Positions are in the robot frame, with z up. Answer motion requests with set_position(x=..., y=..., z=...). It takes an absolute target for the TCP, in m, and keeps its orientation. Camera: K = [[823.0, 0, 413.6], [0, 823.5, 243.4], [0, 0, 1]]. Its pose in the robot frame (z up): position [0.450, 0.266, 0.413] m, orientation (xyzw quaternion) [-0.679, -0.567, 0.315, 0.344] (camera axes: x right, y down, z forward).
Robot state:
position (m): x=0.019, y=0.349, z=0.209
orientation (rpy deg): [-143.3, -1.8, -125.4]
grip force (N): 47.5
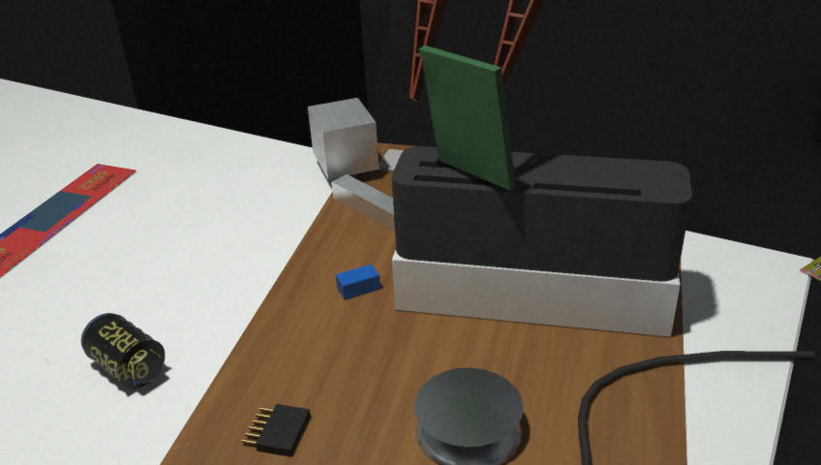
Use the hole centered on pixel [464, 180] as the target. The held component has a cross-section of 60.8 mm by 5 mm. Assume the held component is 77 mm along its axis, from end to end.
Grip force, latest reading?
47.5 N
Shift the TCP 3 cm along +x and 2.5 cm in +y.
set_position(x=0.049, y=0.374, z=0.209)
